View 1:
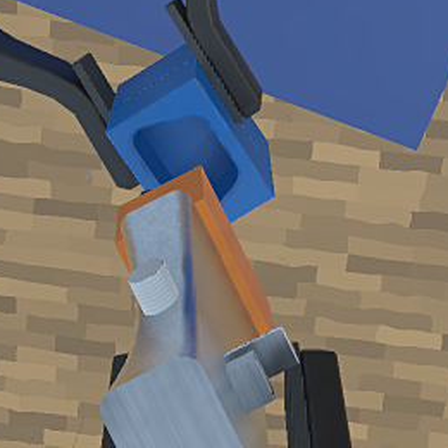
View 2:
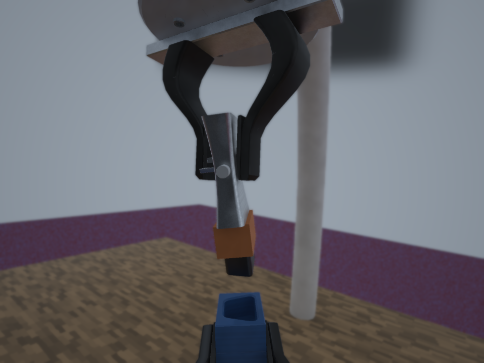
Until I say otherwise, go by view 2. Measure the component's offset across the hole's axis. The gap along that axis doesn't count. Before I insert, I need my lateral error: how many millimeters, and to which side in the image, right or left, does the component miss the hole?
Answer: 1.0 mm, right
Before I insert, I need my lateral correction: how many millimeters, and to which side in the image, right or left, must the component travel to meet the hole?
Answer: 1.0 mm, left
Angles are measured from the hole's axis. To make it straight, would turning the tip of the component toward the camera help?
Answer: Yes
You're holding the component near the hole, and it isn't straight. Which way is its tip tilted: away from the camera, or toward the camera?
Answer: away
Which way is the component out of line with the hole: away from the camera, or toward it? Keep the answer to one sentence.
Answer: It is out of line away from the camera.
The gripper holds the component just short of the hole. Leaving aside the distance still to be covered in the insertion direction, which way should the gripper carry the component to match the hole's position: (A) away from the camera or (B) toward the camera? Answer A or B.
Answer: B
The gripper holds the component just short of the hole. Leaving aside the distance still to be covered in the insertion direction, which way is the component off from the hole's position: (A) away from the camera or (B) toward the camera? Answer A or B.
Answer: A
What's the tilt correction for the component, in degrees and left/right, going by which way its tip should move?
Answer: 5° left
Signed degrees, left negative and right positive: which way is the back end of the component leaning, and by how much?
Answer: -5°
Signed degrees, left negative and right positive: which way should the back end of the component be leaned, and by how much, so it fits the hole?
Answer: +5°
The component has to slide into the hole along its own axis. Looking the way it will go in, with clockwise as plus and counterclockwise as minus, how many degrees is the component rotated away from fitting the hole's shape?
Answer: +7°
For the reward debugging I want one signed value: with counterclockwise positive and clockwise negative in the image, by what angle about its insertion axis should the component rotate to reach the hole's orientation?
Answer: 7°
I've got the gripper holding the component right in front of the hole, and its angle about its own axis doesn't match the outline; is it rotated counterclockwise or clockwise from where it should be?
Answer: It's rotated 7° clockwise from where it should be.
